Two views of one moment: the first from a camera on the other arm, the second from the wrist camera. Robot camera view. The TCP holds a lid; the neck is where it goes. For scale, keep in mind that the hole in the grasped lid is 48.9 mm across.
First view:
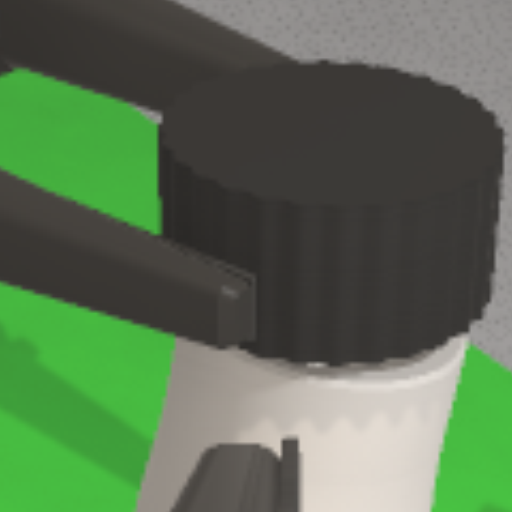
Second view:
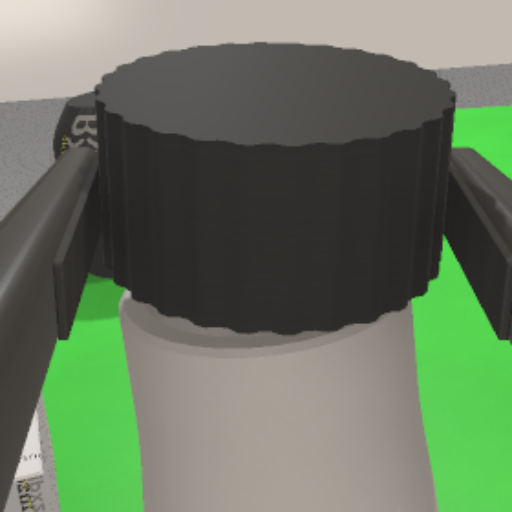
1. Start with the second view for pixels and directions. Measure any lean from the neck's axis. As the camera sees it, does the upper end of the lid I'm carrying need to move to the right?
No
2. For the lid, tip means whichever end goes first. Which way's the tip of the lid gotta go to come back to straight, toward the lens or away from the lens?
Toward
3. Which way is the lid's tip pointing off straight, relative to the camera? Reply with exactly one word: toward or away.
away
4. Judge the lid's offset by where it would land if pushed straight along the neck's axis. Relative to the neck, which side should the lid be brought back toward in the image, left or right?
Left
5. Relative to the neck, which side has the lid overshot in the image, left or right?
Right
